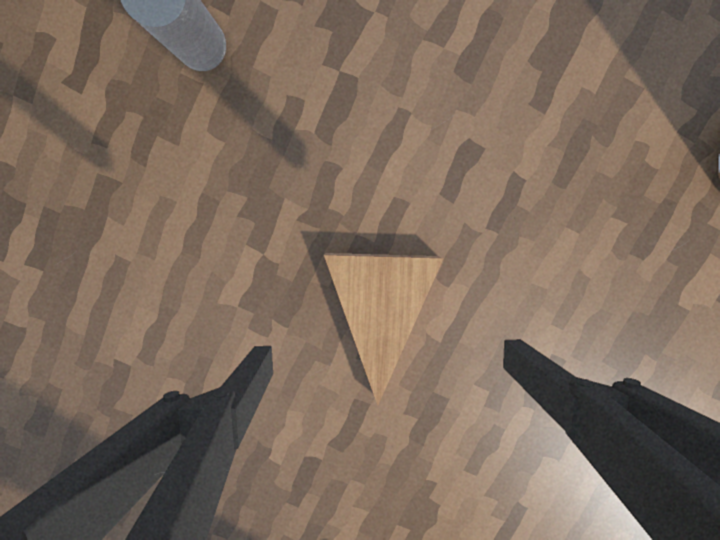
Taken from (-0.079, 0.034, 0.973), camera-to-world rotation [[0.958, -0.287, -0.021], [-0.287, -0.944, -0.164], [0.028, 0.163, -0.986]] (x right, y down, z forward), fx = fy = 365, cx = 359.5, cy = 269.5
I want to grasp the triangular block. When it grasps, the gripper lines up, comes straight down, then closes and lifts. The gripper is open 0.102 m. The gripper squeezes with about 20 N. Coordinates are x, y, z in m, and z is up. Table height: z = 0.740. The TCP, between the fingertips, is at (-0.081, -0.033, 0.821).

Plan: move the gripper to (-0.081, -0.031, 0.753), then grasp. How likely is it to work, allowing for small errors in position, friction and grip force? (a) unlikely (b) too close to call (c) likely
b

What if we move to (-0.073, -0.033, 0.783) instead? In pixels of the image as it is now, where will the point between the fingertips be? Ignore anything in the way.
(396, 324)

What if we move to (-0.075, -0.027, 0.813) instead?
(396, 334)

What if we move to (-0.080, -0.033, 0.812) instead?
(388, 349)

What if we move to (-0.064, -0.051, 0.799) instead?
(426, 361)

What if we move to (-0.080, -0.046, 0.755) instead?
(385, 334)

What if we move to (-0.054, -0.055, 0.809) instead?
(452, 372)

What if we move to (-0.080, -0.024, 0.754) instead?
(375, 300)
